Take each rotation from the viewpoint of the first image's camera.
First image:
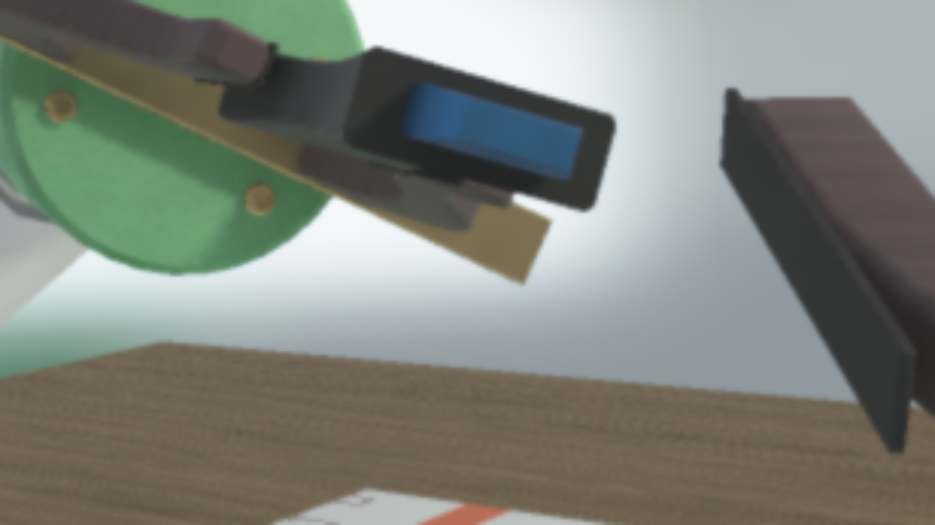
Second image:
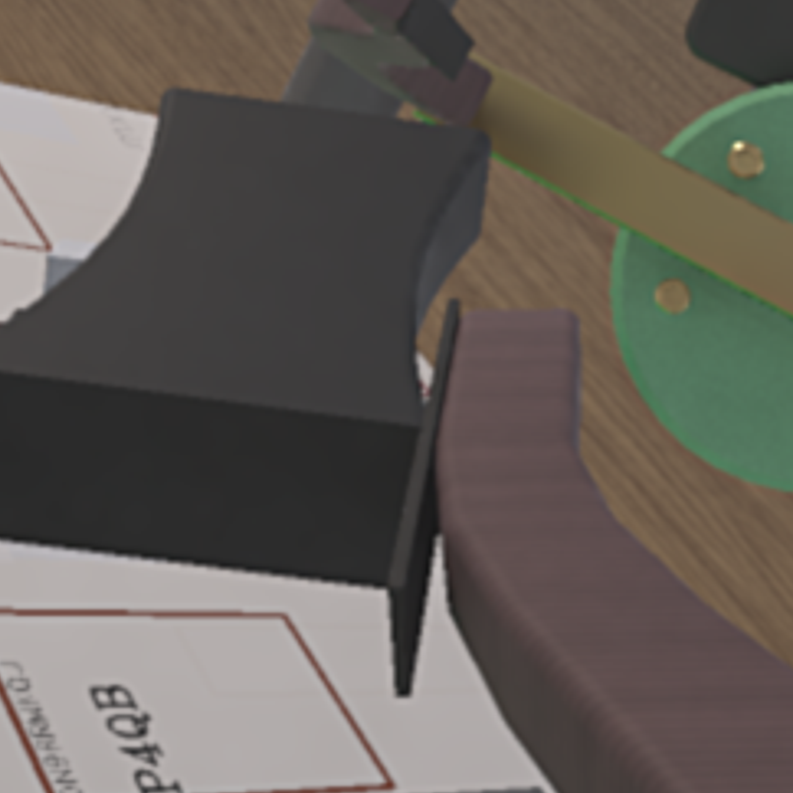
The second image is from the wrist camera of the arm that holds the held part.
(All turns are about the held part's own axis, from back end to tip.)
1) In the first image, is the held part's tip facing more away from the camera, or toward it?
toward
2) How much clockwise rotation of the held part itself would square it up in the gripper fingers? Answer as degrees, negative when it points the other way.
10
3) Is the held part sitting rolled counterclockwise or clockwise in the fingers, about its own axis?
counterclockwise
